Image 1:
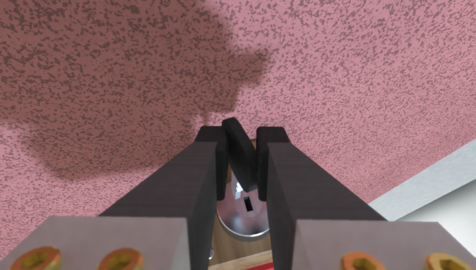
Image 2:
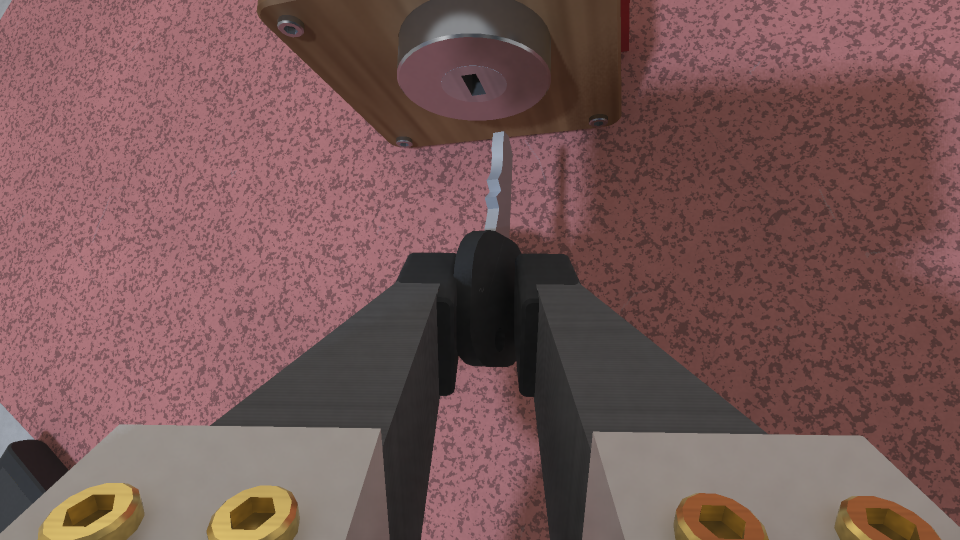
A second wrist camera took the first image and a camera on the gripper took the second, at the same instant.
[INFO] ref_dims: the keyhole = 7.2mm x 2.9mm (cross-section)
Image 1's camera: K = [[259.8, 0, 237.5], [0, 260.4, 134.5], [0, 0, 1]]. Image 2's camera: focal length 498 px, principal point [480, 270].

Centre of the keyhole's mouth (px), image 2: [473, 84]
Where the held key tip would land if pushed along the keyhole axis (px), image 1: [236, 207]
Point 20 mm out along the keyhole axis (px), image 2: [471, 184]

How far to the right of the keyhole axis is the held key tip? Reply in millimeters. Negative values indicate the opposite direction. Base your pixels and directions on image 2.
+5.2

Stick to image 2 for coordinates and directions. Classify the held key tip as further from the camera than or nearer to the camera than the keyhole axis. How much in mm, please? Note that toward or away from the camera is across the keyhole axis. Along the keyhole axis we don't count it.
Nearer, 1.7 mm

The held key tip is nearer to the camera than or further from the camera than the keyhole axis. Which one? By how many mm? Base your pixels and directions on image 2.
Nearer, 1.7 mm
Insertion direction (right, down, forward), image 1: [0.00, 0.62, 0.78]
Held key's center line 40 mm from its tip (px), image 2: [490, 356]
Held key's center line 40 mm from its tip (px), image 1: [240, 136]

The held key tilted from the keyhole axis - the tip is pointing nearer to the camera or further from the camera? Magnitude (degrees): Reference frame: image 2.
Nearer, 1.1°
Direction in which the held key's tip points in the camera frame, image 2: [0.05, -0.99, 0.16]
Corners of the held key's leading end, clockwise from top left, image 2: [493, 133], [504, 131], [508, 135], [497, 137]
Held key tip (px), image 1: [236, 196]
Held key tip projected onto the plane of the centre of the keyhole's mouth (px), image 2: [501, 80]
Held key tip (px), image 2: [500, 134]

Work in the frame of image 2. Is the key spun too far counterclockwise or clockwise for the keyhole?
Counterclockwise

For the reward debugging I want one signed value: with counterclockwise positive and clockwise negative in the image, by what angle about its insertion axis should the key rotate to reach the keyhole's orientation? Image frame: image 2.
-11.0°
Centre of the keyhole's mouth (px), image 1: [248, 203]

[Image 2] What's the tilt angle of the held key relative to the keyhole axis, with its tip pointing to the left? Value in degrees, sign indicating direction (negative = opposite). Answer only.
-1.7

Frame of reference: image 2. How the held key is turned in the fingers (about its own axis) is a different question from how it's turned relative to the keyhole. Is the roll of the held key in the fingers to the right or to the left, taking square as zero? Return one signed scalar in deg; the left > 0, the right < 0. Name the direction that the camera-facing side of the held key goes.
+26.0
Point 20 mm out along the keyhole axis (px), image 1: [249, 182]
